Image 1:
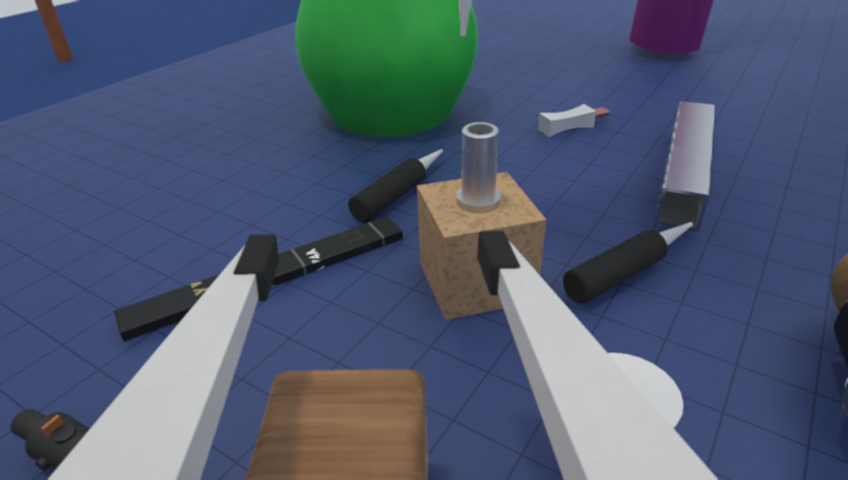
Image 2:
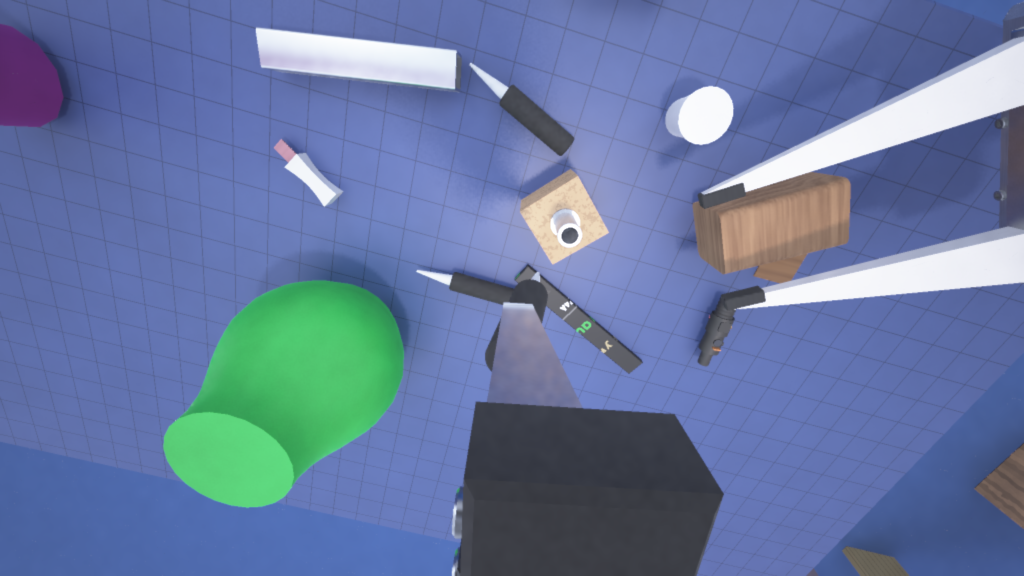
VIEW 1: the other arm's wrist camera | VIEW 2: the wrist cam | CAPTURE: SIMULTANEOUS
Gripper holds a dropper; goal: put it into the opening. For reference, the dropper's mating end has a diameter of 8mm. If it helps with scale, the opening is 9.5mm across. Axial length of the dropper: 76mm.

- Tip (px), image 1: (462, 35)
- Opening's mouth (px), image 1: (480, 129)
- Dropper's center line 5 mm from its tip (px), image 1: (463, 21)
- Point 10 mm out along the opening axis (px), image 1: (481, 102)
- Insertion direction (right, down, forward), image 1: [0.03, 0.82, 0.57]
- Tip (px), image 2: (537, 273)
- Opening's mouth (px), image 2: (569, 235)
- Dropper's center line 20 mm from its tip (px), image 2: (532, 289)
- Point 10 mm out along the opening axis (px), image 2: (571, 241)
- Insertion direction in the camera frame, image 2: [0.04, -0.39, 0.92]
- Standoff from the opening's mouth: 27.4 mm
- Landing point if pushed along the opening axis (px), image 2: (536, 255)
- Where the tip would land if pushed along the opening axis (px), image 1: (462, 108)
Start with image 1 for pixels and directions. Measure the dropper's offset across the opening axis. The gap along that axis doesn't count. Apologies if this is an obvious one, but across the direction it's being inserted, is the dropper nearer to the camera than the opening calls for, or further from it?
further
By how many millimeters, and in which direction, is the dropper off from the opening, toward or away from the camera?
19.1 mm away from the camera
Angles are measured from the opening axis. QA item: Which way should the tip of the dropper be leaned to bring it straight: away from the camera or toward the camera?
The tip should be leaned 7° away from the camera.
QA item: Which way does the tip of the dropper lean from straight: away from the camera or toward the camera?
The tip leans 7° toward the camera.
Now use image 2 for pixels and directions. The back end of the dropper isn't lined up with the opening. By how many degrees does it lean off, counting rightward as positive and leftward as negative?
-7°
